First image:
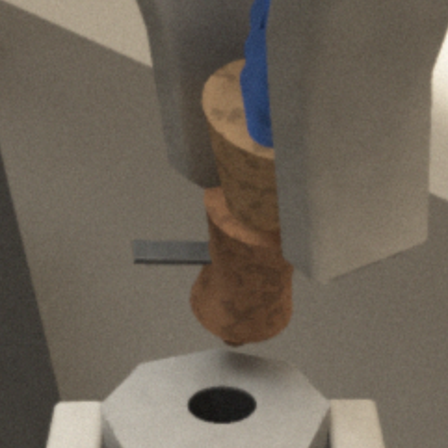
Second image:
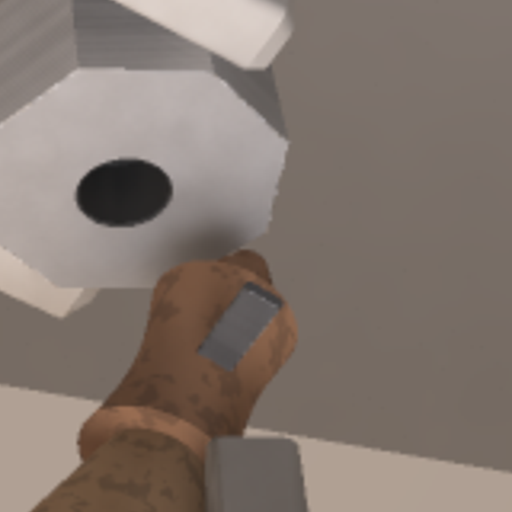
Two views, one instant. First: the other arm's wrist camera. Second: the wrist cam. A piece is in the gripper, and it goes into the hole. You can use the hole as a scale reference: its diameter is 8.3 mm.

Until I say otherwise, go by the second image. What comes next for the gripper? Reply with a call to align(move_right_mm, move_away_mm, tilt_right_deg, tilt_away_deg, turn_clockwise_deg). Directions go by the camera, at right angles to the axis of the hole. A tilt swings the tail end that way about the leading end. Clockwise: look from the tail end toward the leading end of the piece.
align(-10.4, -9.8, 24, 10, 0)
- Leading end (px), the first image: x=233, y=336
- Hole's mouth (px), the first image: x=221, y=404
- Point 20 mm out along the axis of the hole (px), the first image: x=221, y=259
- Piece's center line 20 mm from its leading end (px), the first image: x=255, y=239
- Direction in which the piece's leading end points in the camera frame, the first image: [-0.13, 0.60, 0.79]
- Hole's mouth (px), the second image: x=124, y=193
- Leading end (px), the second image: x=249, y=264
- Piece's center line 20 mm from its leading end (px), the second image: x=180, y=412
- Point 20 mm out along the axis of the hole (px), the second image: x=144, y=367
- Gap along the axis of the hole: 0.2 cm
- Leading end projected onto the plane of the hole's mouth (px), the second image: x=245, y=247
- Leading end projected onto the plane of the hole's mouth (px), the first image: x=233, y=349
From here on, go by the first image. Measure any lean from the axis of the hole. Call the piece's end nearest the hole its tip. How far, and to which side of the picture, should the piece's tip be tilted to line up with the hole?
7.2° to the right
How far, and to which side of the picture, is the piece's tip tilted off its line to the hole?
7.2° to the left
